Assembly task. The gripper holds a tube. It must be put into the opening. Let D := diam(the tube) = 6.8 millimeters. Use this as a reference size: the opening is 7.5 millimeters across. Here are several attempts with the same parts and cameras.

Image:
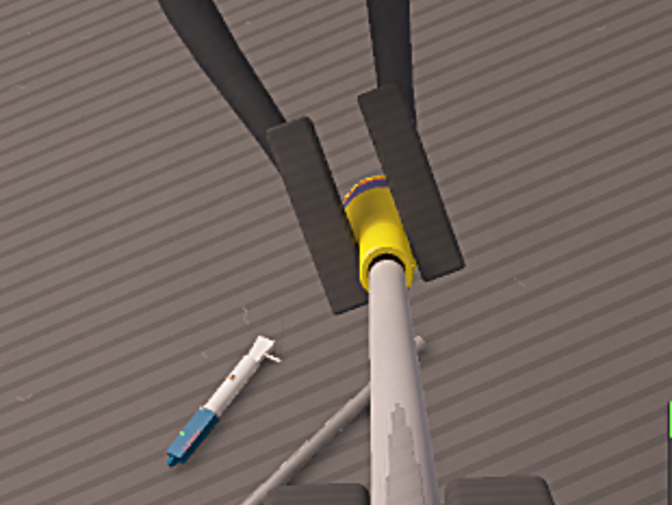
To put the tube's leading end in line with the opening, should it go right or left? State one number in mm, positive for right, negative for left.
0
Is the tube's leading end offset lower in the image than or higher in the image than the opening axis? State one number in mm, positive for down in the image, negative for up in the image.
0

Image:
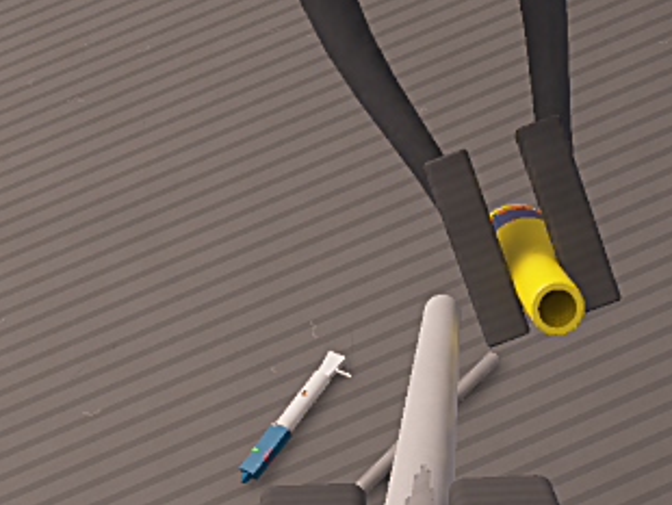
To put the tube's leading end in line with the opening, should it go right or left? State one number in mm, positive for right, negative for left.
22
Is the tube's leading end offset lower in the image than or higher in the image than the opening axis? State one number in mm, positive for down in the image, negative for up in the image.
0

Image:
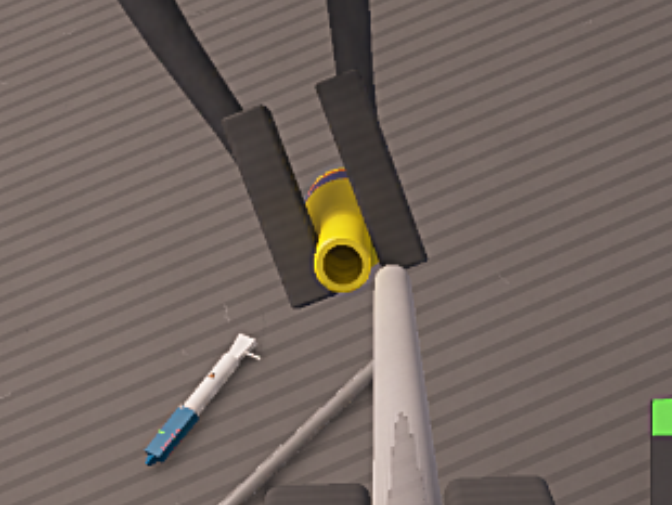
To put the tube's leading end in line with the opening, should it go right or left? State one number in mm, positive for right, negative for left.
-9
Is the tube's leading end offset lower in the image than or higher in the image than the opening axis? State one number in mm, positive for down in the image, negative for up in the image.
3

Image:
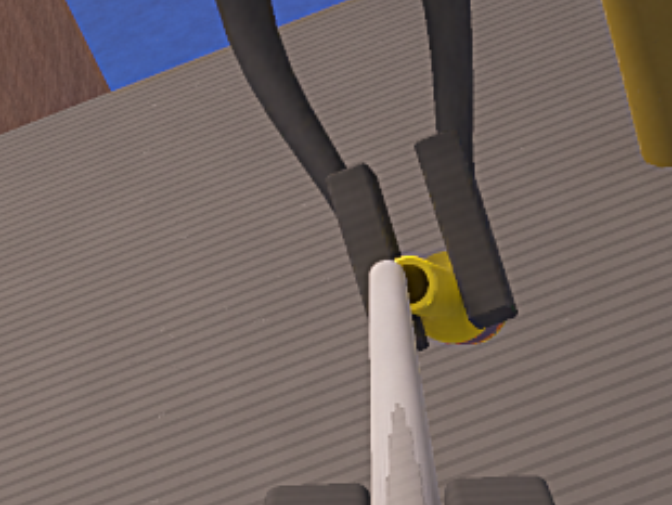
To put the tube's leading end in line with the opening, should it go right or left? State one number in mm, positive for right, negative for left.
4
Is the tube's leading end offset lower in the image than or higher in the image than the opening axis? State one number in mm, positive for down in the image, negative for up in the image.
-1

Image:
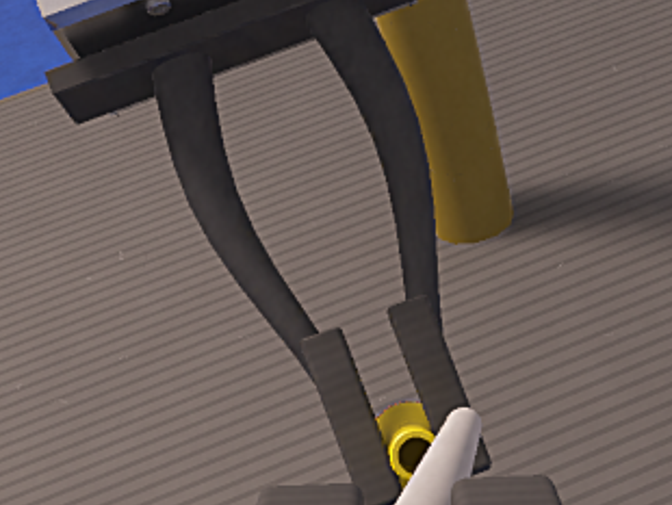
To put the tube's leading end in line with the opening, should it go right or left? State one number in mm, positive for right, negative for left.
-9
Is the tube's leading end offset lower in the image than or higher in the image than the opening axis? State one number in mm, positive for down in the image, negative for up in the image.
-6
